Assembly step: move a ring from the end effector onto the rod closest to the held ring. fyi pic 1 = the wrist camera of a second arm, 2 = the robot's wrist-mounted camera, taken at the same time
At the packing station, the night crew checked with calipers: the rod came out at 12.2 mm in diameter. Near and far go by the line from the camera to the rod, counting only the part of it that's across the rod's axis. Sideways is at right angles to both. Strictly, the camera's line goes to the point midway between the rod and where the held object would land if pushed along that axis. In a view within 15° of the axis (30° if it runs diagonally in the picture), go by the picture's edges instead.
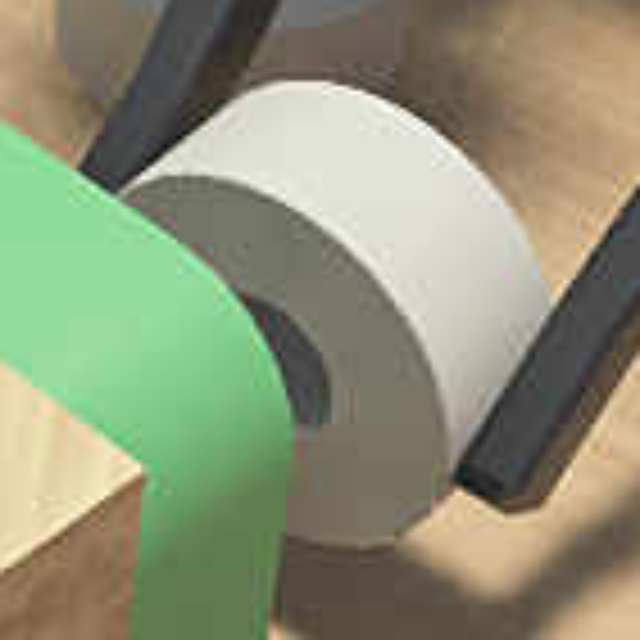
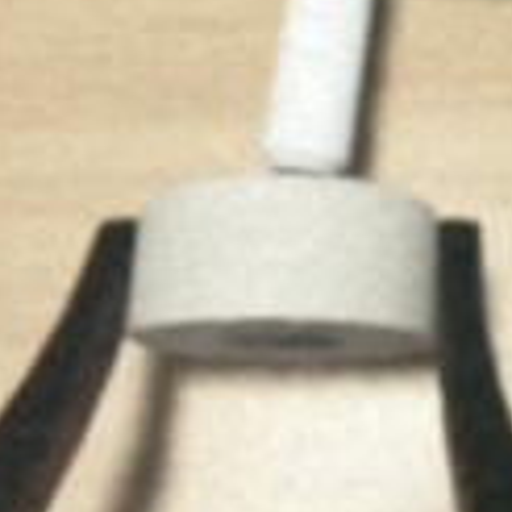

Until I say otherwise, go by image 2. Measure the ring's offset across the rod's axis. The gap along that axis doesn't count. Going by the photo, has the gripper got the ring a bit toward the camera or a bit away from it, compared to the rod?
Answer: A bit toward the camera, 4 mm.

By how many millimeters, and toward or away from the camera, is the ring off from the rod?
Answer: 4 mm toward the camera.

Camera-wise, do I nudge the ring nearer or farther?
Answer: farther

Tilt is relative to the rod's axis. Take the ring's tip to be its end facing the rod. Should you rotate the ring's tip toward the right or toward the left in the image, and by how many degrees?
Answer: Toward the right, 6°

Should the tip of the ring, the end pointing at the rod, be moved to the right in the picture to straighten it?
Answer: Yes

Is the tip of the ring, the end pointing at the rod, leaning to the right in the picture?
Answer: No
